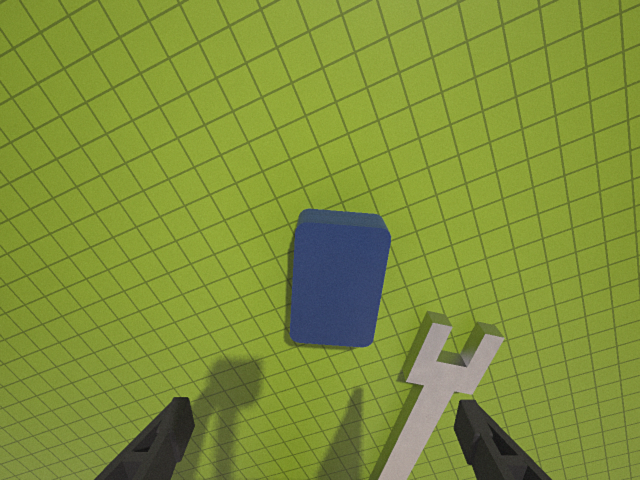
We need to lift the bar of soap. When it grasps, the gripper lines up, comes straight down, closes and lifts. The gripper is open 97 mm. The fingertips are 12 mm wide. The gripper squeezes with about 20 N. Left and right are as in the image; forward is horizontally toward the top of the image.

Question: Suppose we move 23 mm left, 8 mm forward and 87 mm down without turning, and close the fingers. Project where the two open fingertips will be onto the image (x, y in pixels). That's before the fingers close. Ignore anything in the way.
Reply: [204, 276] and [366, 276]

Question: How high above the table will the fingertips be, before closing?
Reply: 7 mm

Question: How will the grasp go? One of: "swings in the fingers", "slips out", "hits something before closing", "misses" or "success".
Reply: hits something before closing

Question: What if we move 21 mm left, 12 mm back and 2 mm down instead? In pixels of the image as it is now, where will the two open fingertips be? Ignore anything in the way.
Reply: [145, 428] and [393, 430]

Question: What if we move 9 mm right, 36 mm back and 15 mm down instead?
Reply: [235, 439] and [450, 441]
